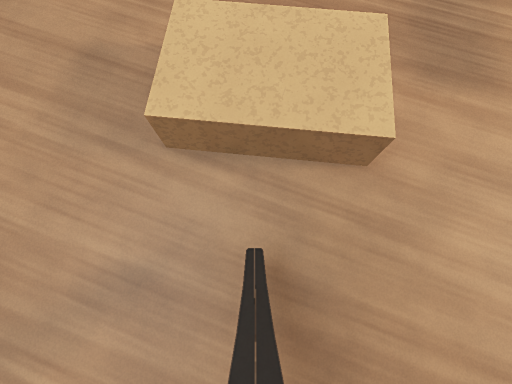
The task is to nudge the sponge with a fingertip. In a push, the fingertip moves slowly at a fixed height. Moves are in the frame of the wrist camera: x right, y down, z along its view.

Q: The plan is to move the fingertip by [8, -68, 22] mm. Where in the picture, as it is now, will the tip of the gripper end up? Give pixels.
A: [271, 93]

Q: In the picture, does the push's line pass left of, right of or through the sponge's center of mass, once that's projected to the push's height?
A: Through it

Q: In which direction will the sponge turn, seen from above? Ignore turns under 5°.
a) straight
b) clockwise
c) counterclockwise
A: a
